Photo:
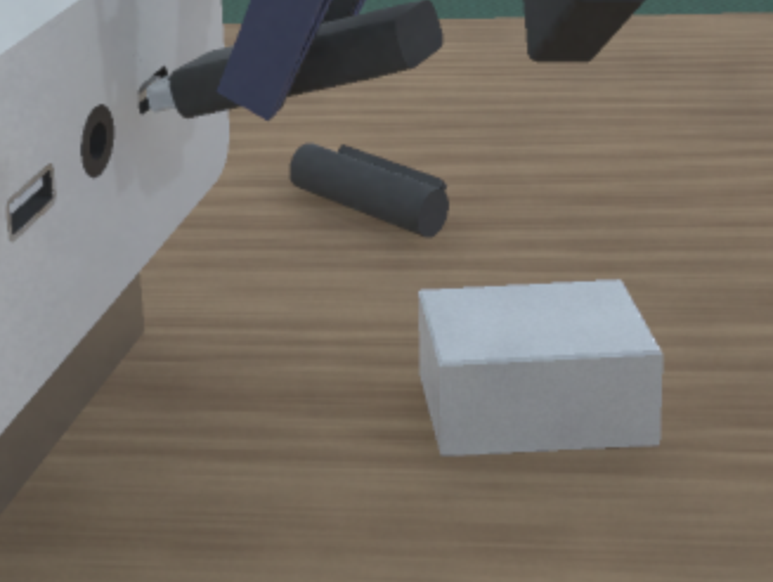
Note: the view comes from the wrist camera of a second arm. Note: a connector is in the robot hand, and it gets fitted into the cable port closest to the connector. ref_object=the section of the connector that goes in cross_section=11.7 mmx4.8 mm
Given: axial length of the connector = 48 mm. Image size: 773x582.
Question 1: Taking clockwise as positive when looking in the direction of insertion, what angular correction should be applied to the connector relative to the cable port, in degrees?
-6°

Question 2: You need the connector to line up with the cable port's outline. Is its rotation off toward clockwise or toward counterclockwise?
It's off toward clockwise.

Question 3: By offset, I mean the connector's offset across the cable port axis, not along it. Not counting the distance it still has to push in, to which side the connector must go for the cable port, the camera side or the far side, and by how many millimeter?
To the far side, 3 mm.

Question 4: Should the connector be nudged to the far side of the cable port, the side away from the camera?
Yes

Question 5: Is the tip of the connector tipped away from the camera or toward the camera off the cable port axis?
away

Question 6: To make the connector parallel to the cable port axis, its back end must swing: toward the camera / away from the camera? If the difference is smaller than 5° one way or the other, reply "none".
away

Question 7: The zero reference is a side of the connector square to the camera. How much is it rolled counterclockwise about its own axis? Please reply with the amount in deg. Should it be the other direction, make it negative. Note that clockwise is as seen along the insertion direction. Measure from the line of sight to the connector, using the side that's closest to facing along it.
+9

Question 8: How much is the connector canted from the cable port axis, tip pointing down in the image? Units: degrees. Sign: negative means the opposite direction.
+15

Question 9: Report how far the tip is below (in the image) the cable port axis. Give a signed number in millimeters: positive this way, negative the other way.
0

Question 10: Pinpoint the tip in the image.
(165, 92)

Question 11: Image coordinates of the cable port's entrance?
(153, 90)

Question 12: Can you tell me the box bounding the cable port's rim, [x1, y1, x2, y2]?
[138, 65, 168, 115]

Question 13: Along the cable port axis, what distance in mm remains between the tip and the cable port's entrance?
4 mm

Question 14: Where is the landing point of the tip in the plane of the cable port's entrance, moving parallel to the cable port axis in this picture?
(146, 90)
